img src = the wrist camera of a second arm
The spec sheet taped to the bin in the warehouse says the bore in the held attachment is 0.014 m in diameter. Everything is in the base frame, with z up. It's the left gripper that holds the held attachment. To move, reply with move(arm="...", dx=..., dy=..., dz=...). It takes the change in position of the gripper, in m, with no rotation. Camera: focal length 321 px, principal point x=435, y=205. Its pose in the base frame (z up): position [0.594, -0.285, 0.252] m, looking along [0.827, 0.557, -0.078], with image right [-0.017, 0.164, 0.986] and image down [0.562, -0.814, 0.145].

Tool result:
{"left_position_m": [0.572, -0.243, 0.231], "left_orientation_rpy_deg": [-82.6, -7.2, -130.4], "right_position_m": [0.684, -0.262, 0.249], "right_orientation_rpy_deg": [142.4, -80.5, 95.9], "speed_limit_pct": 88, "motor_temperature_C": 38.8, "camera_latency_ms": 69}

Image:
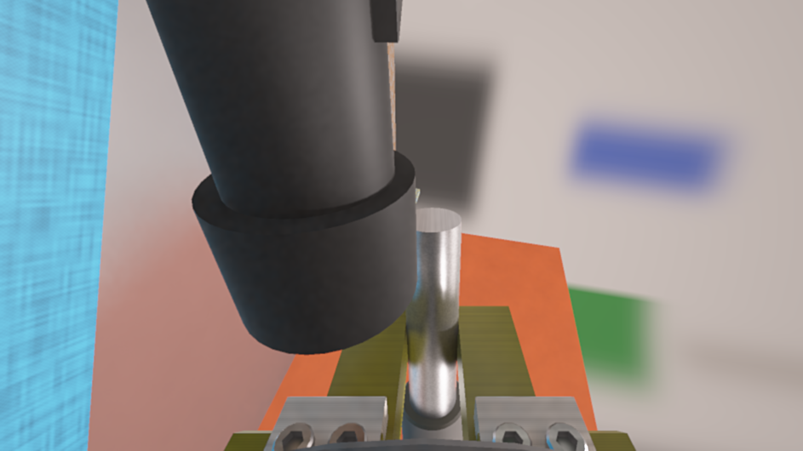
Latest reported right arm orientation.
[142.4, -80.5, 95.9]

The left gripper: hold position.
move(arm="left", dx=0.000, dy=0.000, dz=0.000)
